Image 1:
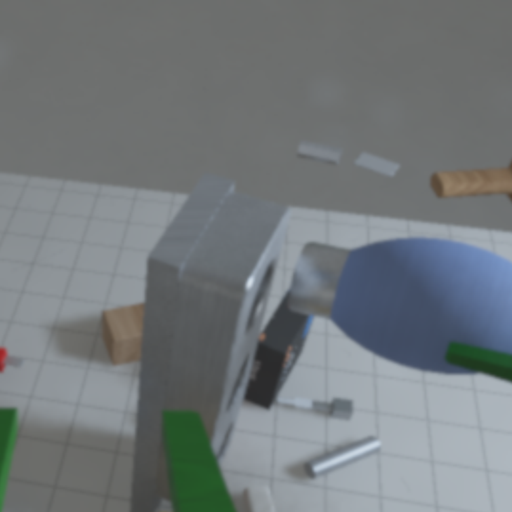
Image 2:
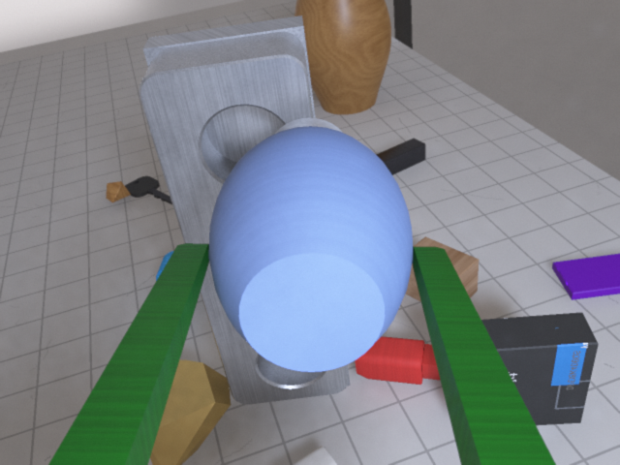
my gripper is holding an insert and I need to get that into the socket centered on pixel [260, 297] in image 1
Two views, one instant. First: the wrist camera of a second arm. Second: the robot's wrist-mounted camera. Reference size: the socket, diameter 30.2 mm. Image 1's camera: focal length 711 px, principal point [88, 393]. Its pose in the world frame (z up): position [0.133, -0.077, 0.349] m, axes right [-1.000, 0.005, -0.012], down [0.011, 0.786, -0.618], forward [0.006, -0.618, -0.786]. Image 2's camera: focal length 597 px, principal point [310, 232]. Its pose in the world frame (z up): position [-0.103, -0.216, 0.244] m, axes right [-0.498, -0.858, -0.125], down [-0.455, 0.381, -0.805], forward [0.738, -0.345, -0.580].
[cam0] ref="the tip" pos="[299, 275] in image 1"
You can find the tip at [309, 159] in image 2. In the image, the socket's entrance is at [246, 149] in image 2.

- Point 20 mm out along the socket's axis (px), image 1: [310, 313]
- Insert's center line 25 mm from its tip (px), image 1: [362, 290]
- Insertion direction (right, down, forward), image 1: [-0.89, -0.35, 0.29]
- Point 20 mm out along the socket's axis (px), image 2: [244, 179]
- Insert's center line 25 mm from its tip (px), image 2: [309, 191]
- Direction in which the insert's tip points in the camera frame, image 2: [-0.01, -0.48, 0.88]
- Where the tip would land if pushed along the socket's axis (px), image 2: [307, 145]
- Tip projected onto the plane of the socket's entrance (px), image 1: [275, 268]

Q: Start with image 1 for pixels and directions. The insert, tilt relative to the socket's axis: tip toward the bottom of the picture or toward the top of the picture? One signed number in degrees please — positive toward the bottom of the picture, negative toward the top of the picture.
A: 4

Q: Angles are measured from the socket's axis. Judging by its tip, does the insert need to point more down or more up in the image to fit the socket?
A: up

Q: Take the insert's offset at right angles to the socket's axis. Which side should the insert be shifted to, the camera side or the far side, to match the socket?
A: The camera side, 16.2 mm.

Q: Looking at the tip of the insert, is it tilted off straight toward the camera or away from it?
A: Away

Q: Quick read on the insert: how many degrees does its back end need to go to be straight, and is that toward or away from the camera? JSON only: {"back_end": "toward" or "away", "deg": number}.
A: {"back_end": "away", "deg": 6}

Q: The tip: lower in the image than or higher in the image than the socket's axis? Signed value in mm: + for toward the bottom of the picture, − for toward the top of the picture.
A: -12.5
